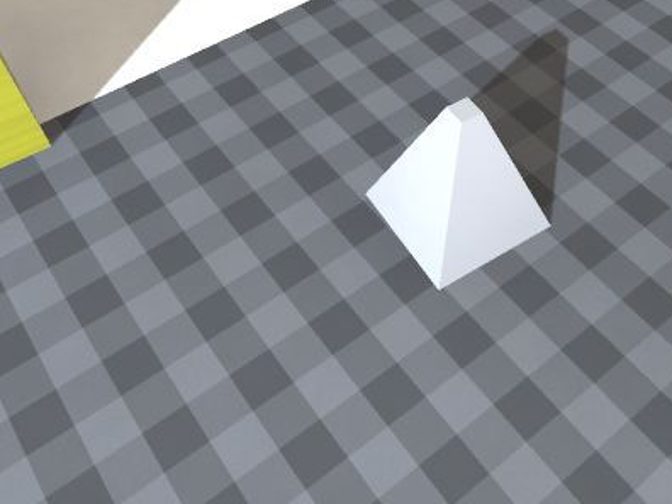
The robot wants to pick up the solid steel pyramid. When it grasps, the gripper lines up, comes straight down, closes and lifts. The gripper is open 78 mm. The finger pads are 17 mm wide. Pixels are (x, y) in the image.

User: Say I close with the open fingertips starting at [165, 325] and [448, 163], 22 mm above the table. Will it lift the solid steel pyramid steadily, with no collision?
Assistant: No.
